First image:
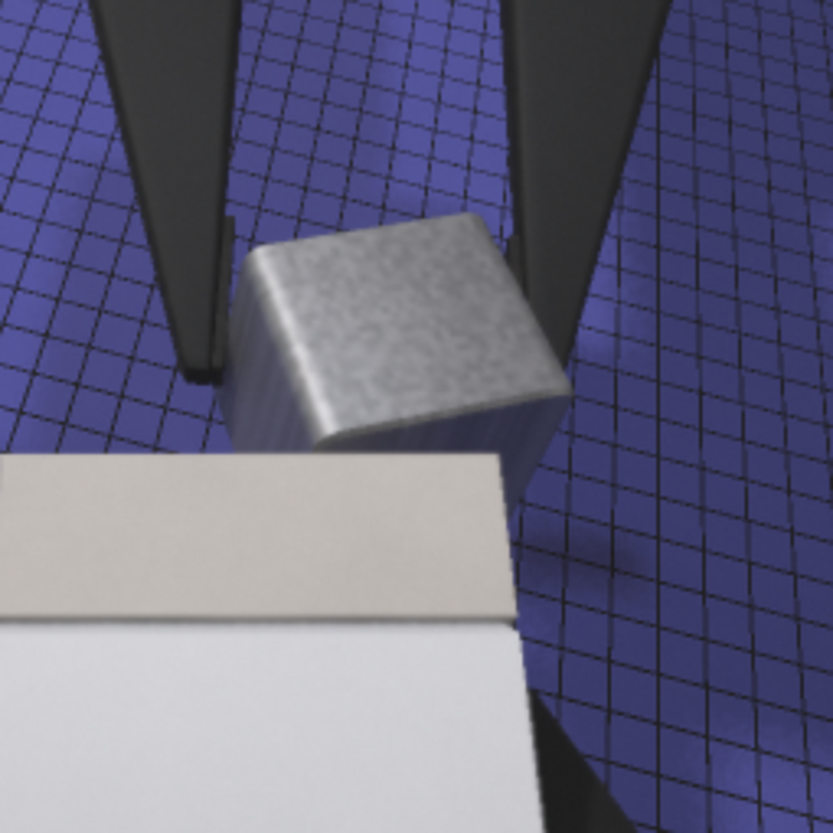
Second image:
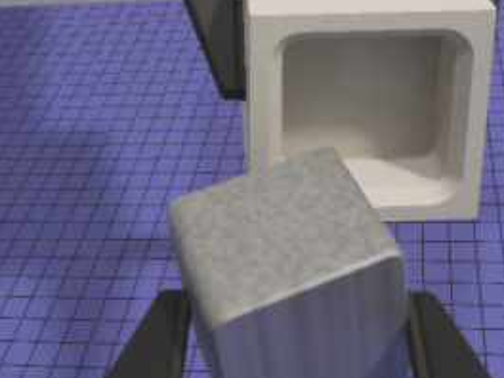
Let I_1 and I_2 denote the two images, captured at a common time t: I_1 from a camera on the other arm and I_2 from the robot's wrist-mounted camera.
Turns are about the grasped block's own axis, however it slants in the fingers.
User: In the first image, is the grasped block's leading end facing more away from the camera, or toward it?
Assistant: toward
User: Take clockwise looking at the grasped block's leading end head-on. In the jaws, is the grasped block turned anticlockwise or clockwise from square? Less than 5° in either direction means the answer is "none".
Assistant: clockwise
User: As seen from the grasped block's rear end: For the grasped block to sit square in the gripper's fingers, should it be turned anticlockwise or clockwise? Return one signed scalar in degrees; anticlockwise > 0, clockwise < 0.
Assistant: -7
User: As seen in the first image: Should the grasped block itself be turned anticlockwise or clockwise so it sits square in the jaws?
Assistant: anticlockwise
